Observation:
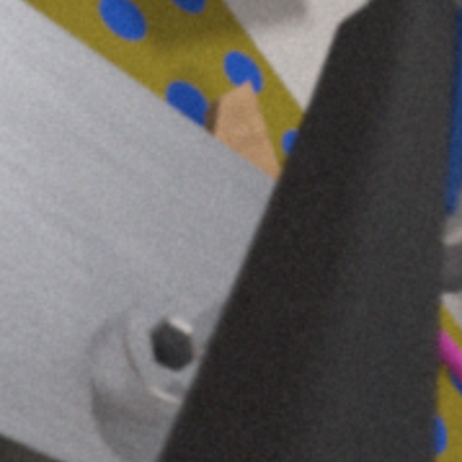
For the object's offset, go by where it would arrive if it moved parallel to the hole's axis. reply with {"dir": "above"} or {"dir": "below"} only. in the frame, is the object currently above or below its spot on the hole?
{"dir": "below"}
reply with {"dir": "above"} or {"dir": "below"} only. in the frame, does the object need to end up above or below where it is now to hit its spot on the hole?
{"dir": "above"}
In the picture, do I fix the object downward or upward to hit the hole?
Fix it upward in the picture.
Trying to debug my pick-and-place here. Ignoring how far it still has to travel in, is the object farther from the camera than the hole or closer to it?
Closer
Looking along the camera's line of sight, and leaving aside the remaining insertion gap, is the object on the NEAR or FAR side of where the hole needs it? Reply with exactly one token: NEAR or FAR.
NEAR
